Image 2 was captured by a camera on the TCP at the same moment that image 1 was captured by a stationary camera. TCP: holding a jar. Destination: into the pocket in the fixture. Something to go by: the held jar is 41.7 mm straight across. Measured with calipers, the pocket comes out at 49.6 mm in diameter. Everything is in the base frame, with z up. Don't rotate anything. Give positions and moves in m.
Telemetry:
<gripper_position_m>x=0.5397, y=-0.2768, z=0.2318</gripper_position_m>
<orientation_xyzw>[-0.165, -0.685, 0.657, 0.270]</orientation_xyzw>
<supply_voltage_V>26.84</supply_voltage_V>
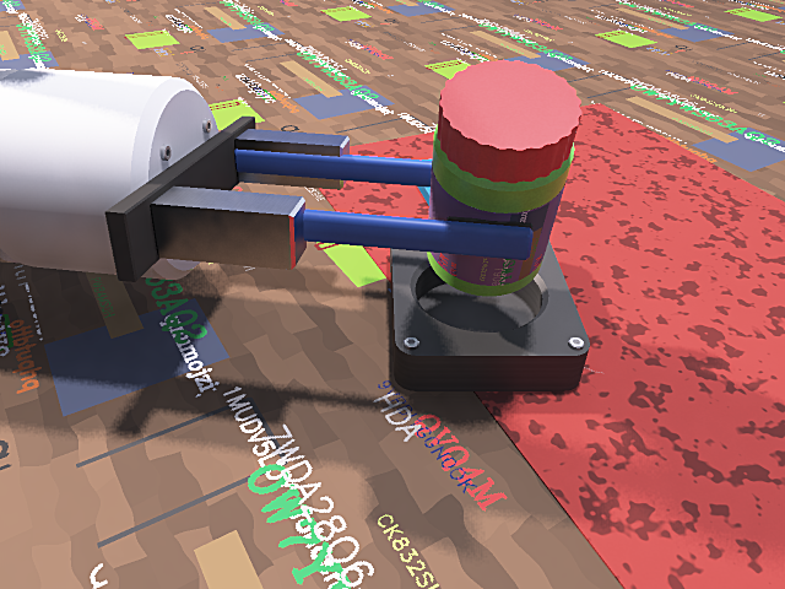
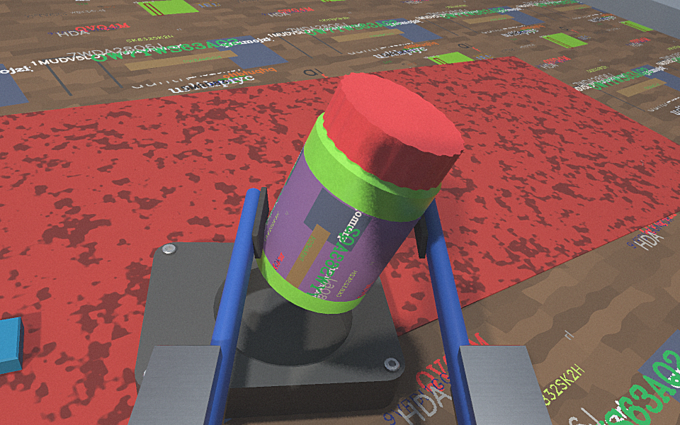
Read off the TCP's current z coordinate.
0.2318 m

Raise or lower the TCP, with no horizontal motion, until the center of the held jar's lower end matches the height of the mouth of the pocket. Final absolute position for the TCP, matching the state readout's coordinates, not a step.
x=0.5397, y=-0.2768, z=0.2118

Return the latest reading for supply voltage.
26.84 V

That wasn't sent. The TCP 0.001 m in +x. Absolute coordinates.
x=0.5407, y=-0.2768, z=0.2318
